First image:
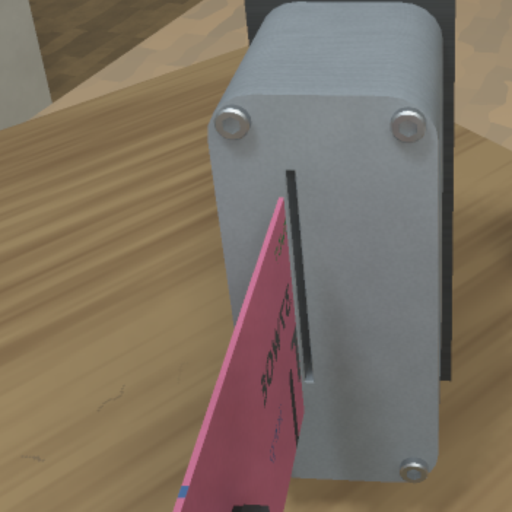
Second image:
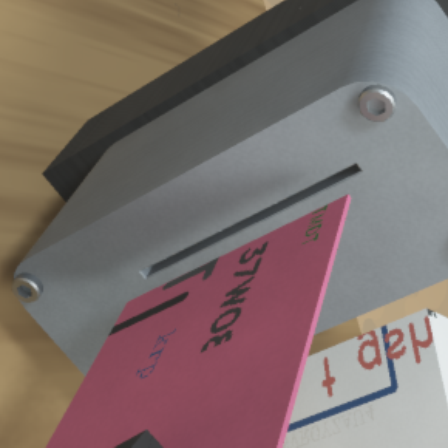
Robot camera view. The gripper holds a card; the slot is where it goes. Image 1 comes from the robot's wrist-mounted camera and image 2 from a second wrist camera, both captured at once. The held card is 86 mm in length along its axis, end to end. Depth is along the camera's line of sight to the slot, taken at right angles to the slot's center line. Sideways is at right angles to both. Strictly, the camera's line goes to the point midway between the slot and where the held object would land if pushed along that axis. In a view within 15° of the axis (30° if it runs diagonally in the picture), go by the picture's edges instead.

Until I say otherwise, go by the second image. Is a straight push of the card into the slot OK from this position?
Yes. It's lined up and straight, so slide it straight in.
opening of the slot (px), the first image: (300, 283)
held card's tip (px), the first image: (292, 311)
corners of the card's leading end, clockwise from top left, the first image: (279, 203), (284, 203), (304, 406), (299, 405)
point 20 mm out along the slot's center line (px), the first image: (281, 356)
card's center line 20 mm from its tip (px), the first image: (272, 391)
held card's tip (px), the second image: (232, 252)
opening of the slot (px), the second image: (244, 224)
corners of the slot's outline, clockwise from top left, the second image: (142, 270), (353, 165), (358, 172), (147, 277)
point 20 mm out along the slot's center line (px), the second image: (212, 295)
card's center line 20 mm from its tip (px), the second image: (198, 330)
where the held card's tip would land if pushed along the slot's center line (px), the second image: (245, 224)
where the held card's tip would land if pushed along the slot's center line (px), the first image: (300, 282)
